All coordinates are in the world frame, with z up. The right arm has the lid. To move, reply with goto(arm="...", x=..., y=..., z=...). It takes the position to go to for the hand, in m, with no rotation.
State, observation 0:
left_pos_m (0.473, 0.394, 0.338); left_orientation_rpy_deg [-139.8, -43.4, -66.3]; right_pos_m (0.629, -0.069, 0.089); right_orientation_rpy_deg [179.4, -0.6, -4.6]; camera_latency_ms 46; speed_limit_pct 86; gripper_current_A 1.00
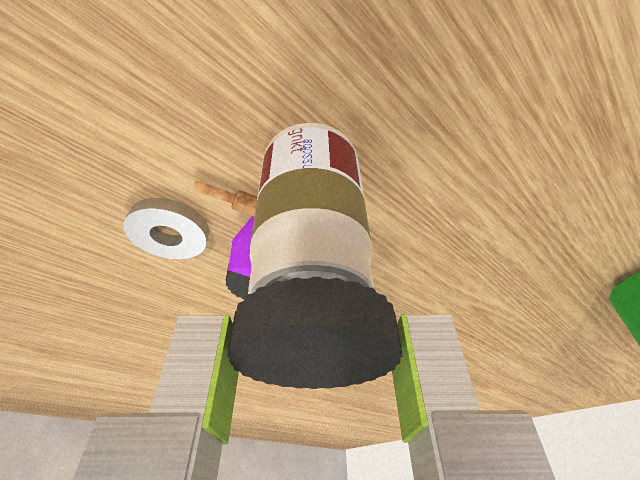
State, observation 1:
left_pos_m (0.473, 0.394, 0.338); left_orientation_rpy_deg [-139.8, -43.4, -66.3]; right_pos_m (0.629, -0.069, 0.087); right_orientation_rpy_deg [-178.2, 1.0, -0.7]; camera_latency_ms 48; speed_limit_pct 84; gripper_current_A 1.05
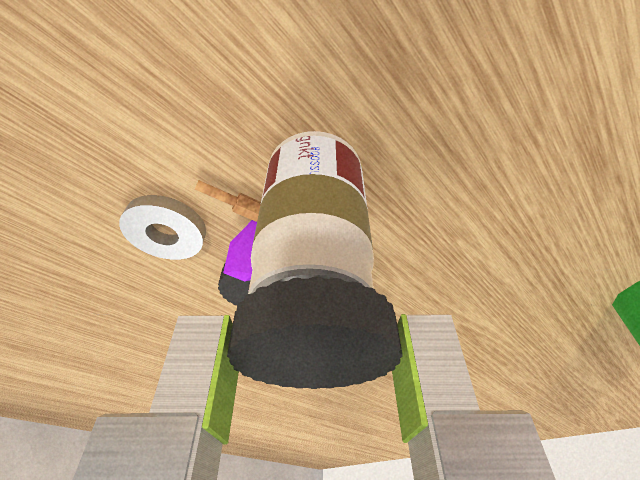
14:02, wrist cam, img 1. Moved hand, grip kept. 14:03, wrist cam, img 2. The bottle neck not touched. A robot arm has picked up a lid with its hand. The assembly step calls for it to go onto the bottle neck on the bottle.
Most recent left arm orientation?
[-139.8, -43.4, -66.3]

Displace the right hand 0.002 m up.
goto(arm="right", x=0.629, y=-0.069, z=0.089)

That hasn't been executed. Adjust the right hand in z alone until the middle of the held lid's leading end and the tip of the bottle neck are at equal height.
goto(arm="right", x=0.629, y=-0.069, z=0.078)
